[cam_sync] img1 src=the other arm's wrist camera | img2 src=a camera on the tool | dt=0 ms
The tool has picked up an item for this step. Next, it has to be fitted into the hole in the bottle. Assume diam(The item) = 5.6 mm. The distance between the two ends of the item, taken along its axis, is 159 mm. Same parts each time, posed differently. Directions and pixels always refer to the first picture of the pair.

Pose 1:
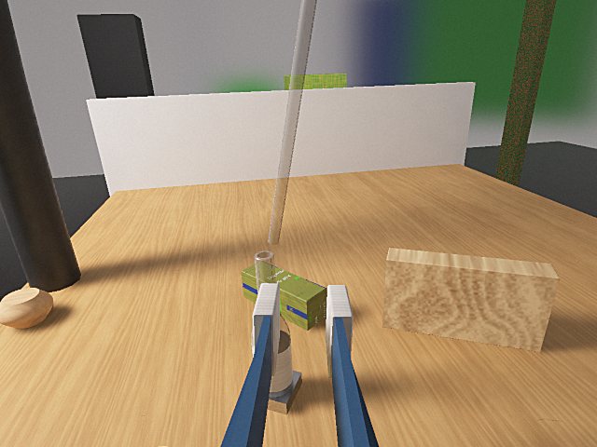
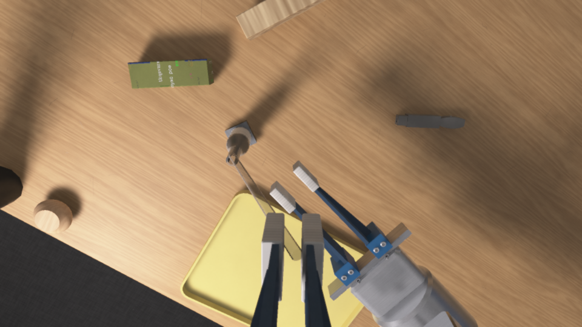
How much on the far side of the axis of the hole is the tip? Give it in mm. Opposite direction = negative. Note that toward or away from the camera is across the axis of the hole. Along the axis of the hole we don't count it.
3.4
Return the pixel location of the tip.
[273, 241]

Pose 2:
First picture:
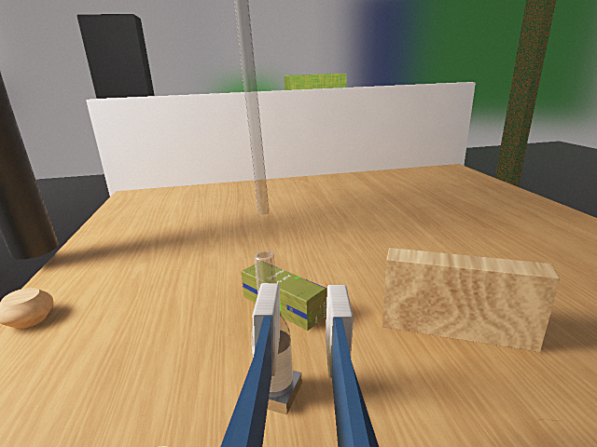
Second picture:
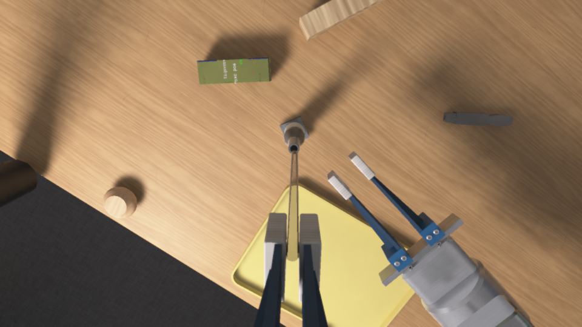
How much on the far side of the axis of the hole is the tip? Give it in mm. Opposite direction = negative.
0.0
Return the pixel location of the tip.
[263, 212]

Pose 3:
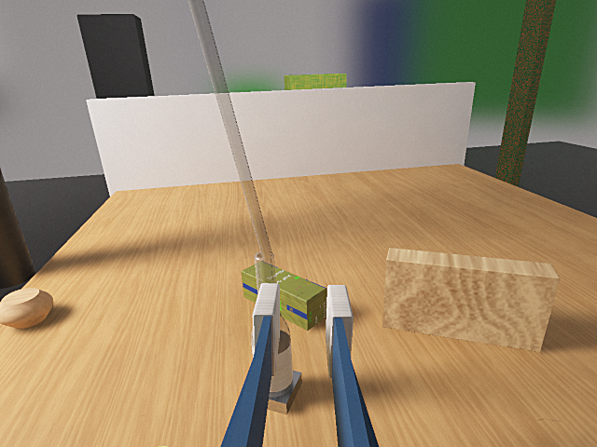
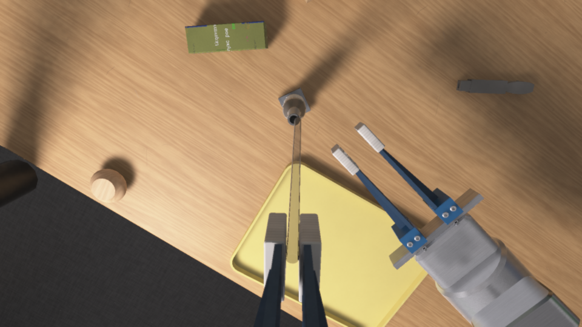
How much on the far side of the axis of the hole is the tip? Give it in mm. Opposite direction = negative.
-3.0
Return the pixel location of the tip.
[267, 255]

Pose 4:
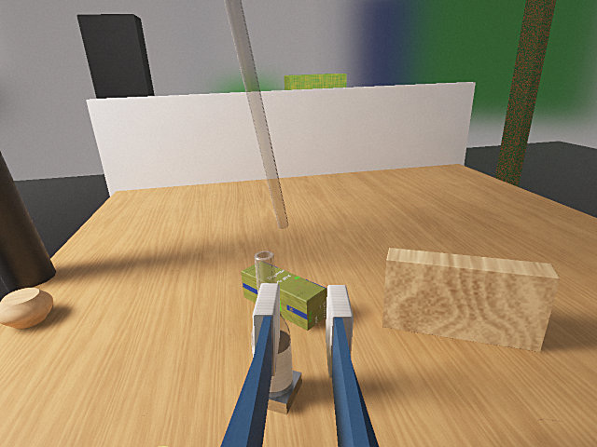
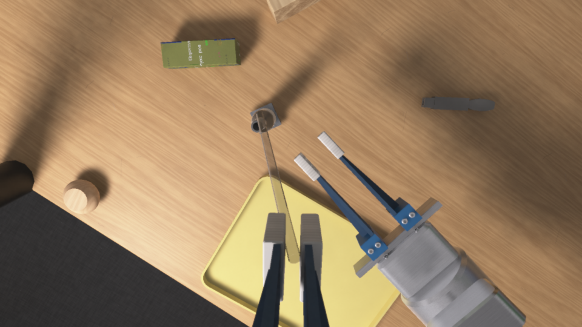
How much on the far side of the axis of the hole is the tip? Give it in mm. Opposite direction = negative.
4.0
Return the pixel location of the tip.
[283, 225]
